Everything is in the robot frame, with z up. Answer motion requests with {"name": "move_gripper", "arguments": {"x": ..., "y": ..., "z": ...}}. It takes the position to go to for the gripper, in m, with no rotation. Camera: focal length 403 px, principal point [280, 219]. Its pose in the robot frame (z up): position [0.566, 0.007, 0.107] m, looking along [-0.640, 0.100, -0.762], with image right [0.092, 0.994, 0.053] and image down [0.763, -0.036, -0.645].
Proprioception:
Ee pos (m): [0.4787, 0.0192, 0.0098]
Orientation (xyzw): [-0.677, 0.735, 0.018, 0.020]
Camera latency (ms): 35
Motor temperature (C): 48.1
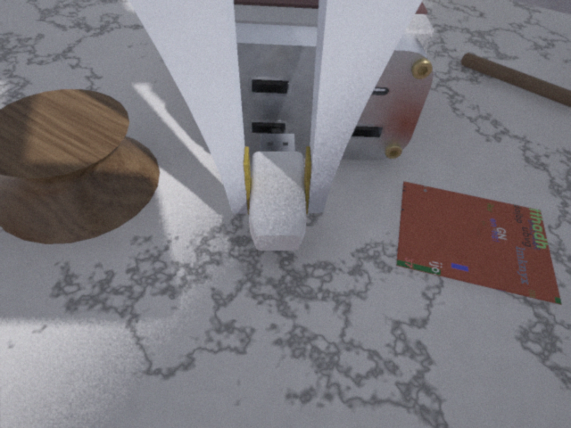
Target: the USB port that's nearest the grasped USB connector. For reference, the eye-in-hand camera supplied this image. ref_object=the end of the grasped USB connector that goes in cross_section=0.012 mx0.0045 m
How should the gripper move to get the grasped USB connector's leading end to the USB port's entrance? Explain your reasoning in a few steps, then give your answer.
Now at [0.4787, 0.0192, 0.0098]
Move by [-0.0074, -0.0027, -0.0010]
x: 0.4787 - 0.0074 = 0.4713
y: 0.0192 - 0.0027 = 0.0165
z: 0.0098 - 0.0010 = 0.0088
So: {"name": "move_gripper", "arguments": {"x": 0.4713, "y": 0.0165, "z": 0.0088}}
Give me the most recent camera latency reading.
35 ms
